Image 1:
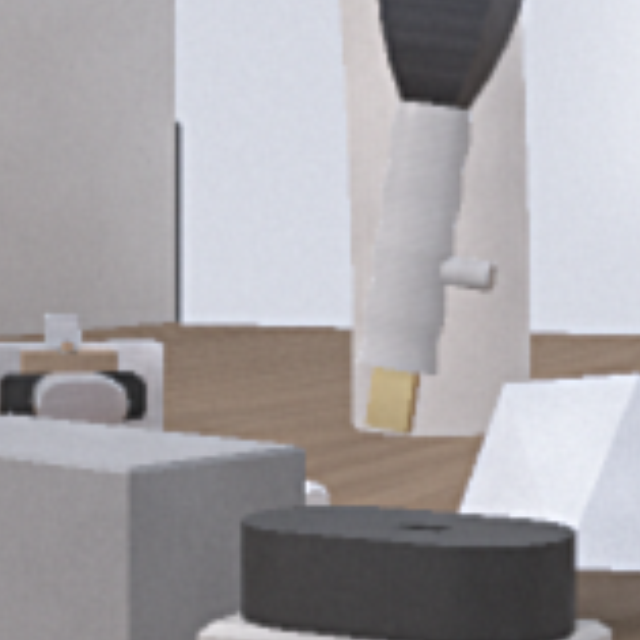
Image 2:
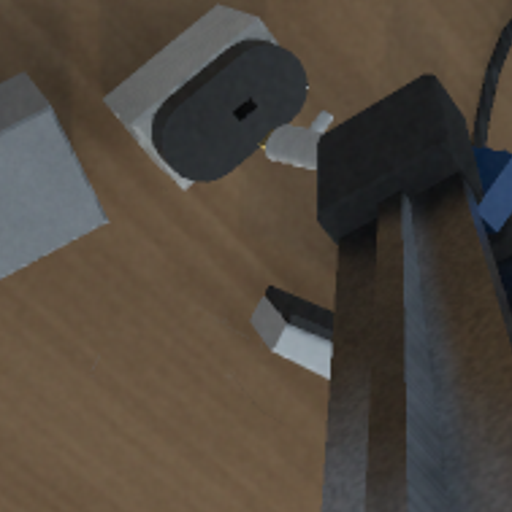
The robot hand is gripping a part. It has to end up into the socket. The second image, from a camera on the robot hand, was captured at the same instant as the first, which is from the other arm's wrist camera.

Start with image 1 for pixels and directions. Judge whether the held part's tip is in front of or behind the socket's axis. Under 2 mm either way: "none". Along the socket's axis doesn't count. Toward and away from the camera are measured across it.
in front
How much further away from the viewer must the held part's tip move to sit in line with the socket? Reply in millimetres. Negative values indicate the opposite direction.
+3
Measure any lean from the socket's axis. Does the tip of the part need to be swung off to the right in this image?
Yes.
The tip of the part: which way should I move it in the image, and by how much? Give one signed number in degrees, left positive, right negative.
-8°
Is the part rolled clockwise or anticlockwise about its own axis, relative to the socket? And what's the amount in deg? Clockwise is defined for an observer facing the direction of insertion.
Hard to tell from this view: somewhere between 13 degrees clockwise and 21 degrees anticlockwise. I'd look again from closer, or from another side.
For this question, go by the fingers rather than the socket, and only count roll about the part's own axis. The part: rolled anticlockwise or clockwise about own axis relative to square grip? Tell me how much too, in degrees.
Unclear from this view: probably between 17 degrees clockwise and 17 degrees anticlockwise. A closer look or another angle would help.
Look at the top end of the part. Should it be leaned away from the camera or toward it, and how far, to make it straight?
Away from the camera, 2 degrees
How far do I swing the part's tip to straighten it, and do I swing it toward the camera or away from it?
2°, toward the camera
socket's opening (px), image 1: (421, 527)
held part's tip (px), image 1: (388, 428)
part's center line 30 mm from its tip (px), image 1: (440, 65)
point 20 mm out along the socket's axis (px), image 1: (422, 290)
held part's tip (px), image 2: (268, 139)
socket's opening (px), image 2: (245, 109)
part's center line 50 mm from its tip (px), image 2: (420, 173)
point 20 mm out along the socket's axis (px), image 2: (282, 132)
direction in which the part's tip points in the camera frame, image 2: [-0.45, -0.15, 0.88]
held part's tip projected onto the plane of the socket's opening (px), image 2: (252, 129)
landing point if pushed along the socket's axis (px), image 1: (388, 532)
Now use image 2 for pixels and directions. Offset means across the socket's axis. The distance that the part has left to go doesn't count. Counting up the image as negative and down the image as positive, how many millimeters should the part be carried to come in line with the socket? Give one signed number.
-4 mm
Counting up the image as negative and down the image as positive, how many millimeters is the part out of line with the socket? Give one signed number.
+4 mm
